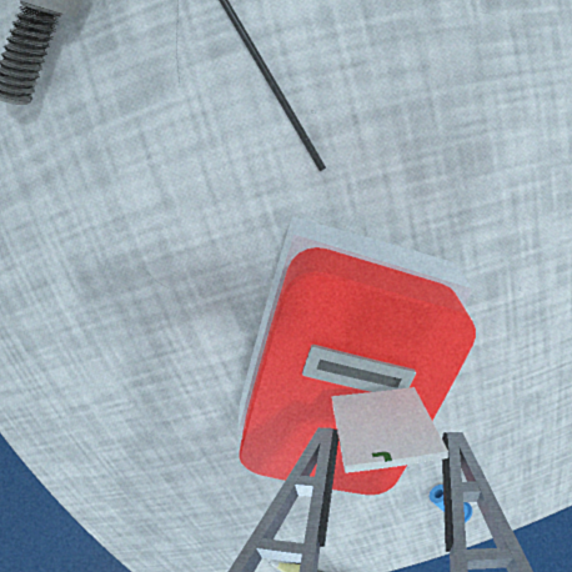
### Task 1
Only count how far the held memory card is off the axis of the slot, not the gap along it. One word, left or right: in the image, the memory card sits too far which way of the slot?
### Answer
right
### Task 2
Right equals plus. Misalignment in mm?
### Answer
3 mm
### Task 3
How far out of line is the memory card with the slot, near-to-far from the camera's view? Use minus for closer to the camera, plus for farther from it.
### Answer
+4 mm
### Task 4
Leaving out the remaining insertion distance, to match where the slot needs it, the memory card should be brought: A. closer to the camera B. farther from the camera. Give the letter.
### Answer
A
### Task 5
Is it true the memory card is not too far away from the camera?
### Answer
No
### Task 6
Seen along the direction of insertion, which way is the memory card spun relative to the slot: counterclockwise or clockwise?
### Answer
It's spun counterclockwise.
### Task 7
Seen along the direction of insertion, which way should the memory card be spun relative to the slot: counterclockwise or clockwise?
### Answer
It should be spun clockwise.
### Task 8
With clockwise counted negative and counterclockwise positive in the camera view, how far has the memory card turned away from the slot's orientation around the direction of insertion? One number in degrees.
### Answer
+20.6°
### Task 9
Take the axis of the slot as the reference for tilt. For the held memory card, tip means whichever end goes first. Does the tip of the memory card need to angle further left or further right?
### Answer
Further right
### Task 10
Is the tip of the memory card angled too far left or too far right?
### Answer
Too far left
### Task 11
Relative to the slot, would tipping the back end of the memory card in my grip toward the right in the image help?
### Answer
No
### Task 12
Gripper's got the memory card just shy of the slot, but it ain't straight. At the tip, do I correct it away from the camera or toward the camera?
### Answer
Toward
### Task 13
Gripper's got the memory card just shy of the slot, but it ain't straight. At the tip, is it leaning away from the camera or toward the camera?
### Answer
Away
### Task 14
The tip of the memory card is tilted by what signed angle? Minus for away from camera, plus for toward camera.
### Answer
-7.4°
